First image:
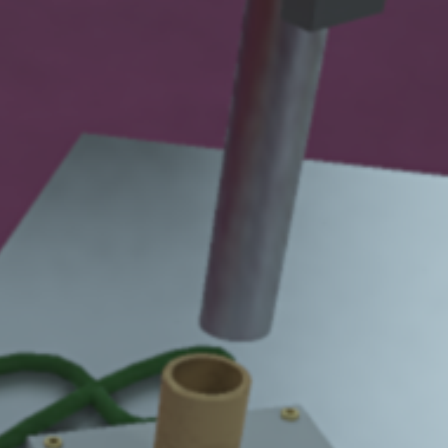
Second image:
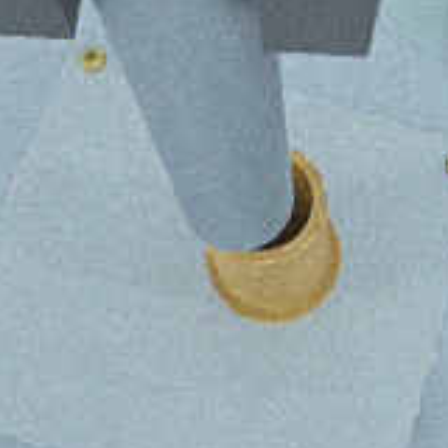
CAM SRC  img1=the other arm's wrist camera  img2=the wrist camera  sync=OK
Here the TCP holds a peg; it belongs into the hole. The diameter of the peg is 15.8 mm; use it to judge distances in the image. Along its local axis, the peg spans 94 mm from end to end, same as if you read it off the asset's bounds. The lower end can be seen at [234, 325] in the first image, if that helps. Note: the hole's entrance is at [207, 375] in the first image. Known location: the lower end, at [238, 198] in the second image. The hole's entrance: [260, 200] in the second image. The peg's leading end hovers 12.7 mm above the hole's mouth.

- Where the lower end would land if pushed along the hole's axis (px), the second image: [245, 224]

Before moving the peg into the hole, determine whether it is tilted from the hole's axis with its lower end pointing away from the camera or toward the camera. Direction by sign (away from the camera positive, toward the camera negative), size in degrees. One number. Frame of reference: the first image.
-1

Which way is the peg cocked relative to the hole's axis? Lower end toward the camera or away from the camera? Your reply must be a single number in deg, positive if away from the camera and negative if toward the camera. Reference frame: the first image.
-1
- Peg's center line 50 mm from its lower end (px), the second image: [199, 47]

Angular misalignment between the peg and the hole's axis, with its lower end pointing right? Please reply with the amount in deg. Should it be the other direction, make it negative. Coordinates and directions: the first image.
0

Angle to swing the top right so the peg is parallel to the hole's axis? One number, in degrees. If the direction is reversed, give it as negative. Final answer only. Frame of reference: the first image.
0
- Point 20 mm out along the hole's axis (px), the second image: [250, 154]
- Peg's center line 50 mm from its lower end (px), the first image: [274, 88]
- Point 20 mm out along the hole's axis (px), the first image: [219, 294]

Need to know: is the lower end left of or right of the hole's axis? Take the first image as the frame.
Right

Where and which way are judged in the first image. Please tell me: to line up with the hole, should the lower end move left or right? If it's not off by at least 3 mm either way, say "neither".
Left
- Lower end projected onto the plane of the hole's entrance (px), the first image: [226, 375]
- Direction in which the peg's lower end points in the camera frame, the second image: [-0.04, 0.30, 0.95]

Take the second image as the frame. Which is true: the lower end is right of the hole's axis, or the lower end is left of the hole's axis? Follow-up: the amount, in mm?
Left, 3.1 mm

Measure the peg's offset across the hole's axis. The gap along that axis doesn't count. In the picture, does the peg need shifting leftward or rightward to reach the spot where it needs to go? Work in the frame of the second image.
It needs shifting rightward.

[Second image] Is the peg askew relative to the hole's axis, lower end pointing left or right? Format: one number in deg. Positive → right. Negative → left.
0
